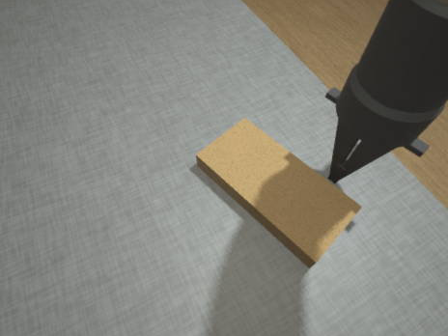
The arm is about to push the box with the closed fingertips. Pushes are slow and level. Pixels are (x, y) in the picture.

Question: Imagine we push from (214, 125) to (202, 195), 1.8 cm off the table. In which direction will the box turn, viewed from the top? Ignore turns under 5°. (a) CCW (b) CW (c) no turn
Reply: a
